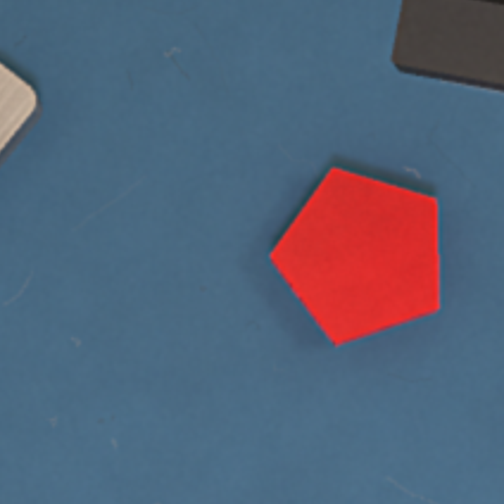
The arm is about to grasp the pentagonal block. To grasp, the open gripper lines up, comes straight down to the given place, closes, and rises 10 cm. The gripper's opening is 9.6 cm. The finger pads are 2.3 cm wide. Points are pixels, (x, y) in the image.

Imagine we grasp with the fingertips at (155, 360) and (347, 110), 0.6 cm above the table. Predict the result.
It slips out as the fingers close.
